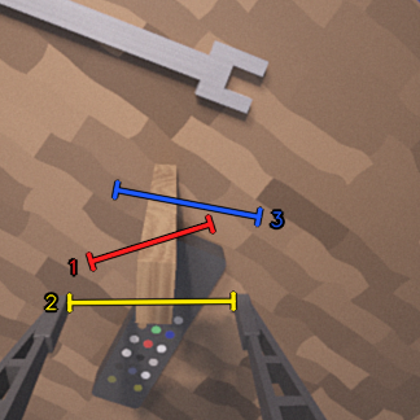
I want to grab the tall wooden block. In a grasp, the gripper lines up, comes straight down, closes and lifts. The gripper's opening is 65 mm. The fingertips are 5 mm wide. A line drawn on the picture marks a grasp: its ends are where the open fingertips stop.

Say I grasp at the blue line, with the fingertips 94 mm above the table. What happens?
The fingers miss it, and close on air.
